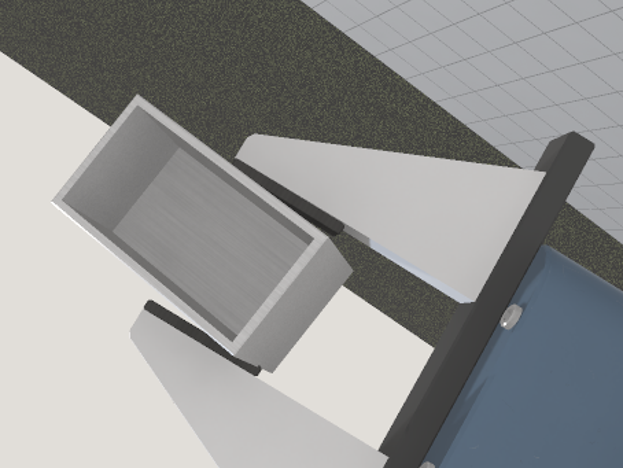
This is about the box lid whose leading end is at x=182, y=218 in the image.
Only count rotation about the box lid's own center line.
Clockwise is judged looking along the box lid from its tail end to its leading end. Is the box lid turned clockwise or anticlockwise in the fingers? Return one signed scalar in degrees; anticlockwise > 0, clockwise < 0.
9
